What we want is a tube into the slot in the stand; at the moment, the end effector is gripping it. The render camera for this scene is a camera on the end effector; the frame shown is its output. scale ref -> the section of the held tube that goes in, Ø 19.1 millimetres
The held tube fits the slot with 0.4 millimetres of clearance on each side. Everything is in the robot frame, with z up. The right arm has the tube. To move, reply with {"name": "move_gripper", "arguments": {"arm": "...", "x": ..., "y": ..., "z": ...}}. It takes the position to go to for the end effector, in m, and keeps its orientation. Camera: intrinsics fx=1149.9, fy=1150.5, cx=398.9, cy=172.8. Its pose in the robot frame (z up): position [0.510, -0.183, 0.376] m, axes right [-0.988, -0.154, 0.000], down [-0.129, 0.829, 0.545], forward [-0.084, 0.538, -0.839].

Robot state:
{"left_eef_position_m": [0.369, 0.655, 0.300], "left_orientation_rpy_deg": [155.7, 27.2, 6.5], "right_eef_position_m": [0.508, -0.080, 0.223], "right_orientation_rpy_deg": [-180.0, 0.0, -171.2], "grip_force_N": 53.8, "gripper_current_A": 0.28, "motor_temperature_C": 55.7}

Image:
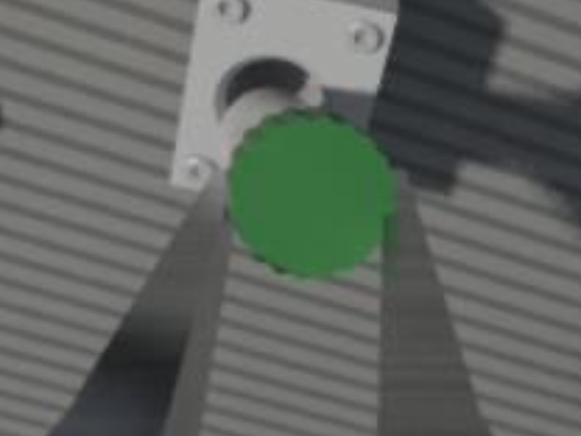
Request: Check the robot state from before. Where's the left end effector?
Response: [0.369, 0.655, 0.300]
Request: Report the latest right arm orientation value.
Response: [-180.0, 0.0, -171.2]
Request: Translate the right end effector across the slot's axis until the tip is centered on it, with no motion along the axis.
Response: {"name": "move_gripper", "arguments": {"arm": "right", "x": 0.508, "y": -0.078, "z": 0.223}}
